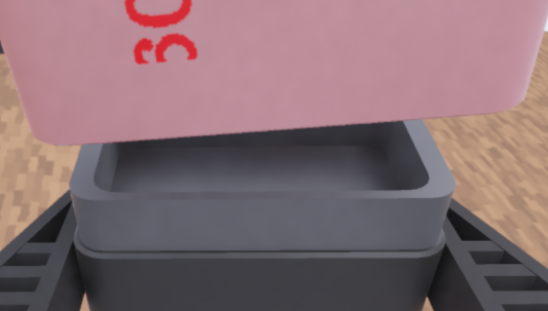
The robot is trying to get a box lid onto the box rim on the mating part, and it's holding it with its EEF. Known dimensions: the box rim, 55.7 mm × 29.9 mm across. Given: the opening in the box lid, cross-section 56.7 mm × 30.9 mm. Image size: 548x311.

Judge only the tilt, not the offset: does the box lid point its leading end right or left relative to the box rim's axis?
Right
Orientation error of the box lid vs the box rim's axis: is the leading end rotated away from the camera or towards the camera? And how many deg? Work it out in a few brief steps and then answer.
If it were straight, the box lid would be seen about 65° from end-on
It's seen about 65° from end-on
Its tail end leans 65 - 65 = 0°
Answer: 0°
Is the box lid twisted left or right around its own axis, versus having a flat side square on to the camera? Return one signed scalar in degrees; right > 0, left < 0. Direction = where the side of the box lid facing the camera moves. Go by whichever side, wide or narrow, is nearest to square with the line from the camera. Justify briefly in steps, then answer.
Across its leading end, its midline runs from [51, 86] to [489, 50]
Square to the camera, that would run from [53, 82] to [492, 54]
So it's rolled about 3° right
Answer: +3
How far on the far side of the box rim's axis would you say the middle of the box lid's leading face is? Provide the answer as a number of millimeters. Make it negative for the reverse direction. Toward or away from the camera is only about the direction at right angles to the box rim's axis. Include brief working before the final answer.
Leading end at [263, 68], box rim at [256, 141]
Gap along the axis ≈ 14.8 mm
Pushed straight on, it lands at [259, 161]
Its miss has a component of 19.6 px towards the camera
Scale that way ≈ 3.51 px/mm
Offset = 19.6 / 3.51 = 5.6 mm
Answer: -5.6
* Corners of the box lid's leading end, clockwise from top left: [73, 40], [450, 6], [543, 111], [19, 150]
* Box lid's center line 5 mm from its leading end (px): [262, 32]
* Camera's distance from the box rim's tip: 9.3 cm
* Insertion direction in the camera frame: [0.02, 0.76, 0.65]
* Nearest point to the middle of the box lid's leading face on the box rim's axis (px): [260, 51]
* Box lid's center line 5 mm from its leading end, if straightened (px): [265, 32]
